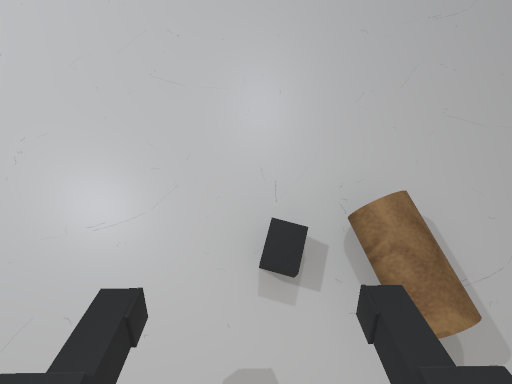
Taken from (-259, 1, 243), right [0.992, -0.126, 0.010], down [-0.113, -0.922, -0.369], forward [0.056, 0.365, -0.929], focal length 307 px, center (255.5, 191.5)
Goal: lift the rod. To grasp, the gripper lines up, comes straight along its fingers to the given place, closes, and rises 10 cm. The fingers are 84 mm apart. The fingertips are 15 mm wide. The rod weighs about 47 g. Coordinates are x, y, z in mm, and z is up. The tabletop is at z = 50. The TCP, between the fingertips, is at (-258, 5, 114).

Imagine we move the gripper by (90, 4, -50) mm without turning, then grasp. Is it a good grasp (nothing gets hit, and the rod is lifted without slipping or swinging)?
Yes.

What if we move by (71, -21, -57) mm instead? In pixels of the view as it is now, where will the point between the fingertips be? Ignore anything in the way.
(383, 327)
